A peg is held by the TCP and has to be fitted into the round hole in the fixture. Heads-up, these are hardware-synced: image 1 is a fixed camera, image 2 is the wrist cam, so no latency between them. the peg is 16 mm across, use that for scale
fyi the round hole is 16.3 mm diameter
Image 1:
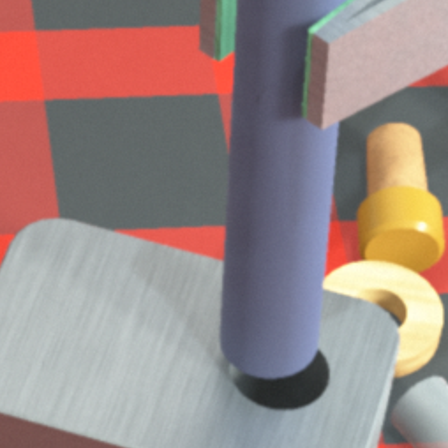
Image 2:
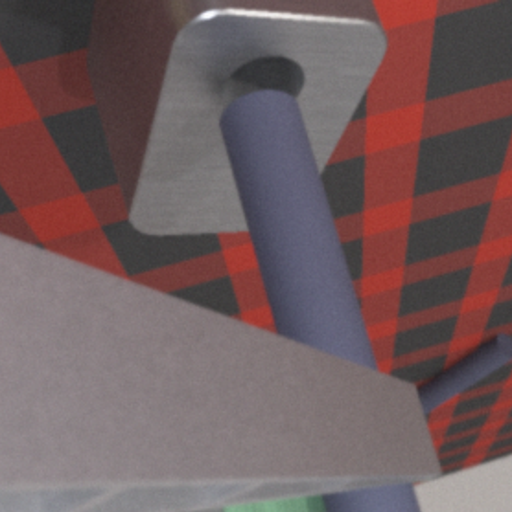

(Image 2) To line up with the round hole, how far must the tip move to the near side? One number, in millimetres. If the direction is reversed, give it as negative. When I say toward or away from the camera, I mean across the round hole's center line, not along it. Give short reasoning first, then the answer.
Image 2: tip at (259, 117), round hole at (264, 87)
Image 1: tip at (268, 340), round hole at (280, 370)
Let g be the gap along the axis, d the offset away from image 2's camera, and s the offset to the right in image 2
s ≈ -2.8 mm
In image 2 it looks 4.8 mm out along the axis: 0.78 g + 0.62 d + 0.01 s = 4.8
In image 1 it looks -2.6 mm across the axis (right is positive): -0.92 d + 0.39 s = -2.6
Solving: g = 4.9 mm, d = 1.6 mm
Final answer: 1.6
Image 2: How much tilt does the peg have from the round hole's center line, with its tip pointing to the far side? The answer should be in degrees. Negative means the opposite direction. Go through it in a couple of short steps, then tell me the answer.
If it were straight, the peg would be seen about 53° from end-on
It's seen about 56° from end-on
Its back end leans 56 - 53 = 3° to the far side, so its tip points to the near side
Final answer: -3
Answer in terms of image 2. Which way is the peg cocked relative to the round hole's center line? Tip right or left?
right
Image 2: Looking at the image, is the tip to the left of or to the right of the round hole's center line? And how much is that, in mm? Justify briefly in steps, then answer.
Tip at (259, 117), round hole at (264, 87)
Gap along the axis ≈ 4.8 mm
Pushed straight in, it lands at (252, 97)
Its miss has a component of 14.2 px left
Scale that way ≈ 5.12 px/mm
Offset = 14.2 / 5.12 = 2.8 mm
Final answer: left, 2.8 mm
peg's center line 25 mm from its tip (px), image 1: (276, 235)
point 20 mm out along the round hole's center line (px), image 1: (294, 291)
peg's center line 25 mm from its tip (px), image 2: (292, 231)
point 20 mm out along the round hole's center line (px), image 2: (294, 172)
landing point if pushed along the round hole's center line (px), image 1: (265, 358)
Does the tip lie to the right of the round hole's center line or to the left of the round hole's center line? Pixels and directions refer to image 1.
left
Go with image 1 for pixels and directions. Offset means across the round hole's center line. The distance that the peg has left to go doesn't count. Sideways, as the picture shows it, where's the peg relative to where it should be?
Too far left
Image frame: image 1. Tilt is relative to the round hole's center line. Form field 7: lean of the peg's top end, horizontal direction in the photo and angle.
Left, 4°
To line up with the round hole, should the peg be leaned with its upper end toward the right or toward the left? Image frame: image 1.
Its upper end should be leaned toward the right.
